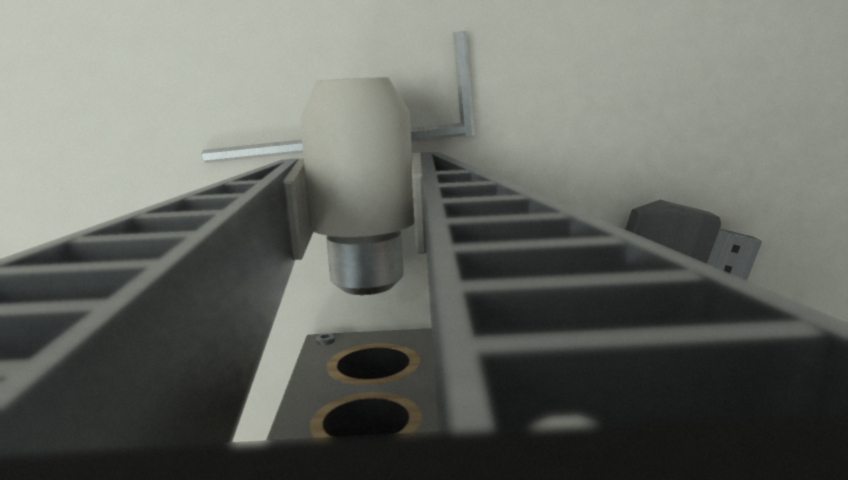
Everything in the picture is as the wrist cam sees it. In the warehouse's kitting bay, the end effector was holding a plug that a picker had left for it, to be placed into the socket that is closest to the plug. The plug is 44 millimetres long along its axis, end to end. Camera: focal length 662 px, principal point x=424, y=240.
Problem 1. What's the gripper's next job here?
It's lined up and straight, so slide it straight in.
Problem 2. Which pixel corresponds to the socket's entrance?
x=373, y=362
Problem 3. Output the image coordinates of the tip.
x=367, y=286
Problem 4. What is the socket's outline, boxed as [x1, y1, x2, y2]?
[336, 347, 409, 379]
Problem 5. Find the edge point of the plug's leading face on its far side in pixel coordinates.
x=367, y=278
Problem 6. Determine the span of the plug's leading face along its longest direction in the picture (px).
51
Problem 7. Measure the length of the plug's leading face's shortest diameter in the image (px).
16
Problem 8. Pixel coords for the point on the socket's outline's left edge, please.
x=336, y=365
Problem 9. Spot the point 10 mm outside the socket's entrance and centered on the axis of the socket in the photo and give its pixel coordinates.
x=370, y=320
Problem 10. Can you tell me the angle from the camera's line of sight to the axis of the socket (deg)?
65
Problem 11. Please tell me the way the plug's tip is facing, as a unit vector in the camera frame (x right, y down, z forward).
[0.05, 0.97, 0.26]
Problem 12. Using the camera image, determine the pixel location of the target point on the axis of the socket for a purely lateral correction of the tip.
x=367, y=286
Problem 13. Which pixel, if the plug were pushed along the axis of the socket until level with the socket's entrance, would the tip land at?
x=373, y=363
